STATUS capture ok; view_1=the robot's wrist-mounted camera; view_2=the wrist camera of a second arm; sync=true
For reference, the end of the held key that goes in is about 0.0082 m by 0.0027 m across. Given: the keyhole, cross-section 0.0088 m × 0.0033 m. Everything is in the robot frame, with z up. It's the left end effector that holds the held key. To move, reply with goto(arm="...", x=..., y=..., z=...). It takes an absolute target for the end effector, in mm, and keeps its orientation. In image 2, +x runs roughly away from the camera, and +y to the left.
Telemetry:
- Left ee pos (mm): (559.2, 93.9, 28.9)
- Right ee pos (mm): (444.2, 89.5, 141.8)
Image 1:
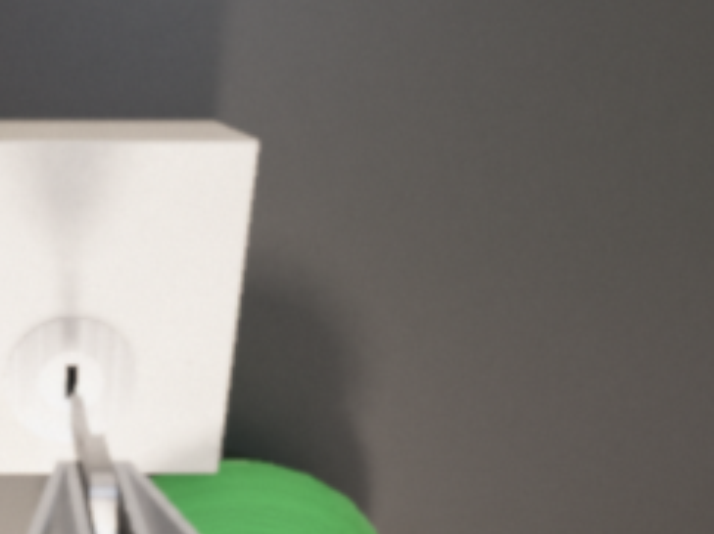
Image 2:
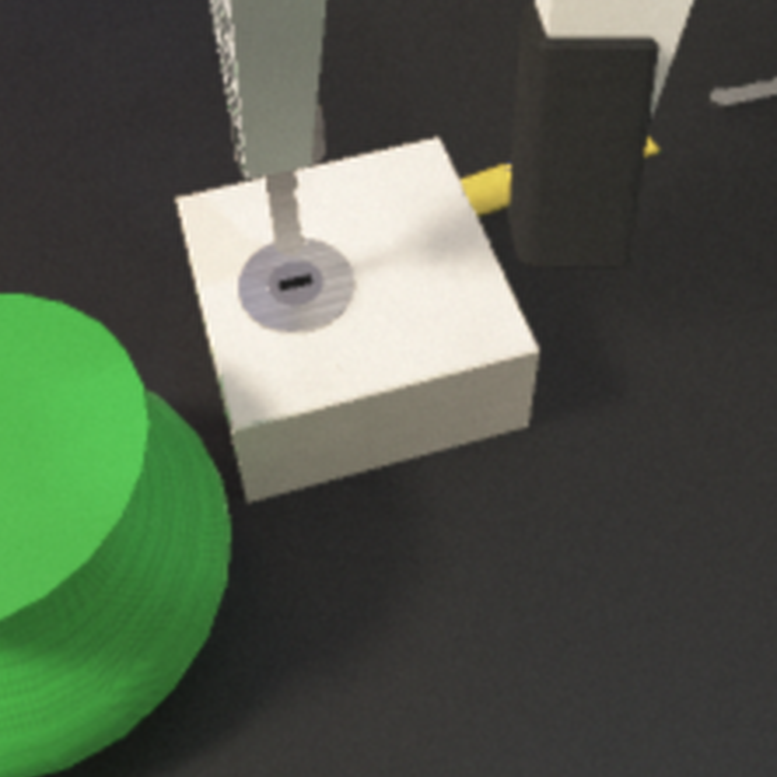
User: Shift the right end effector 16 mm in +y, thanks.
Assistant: goto(arm="right", x=444.2, y=105.5, z=141.8)
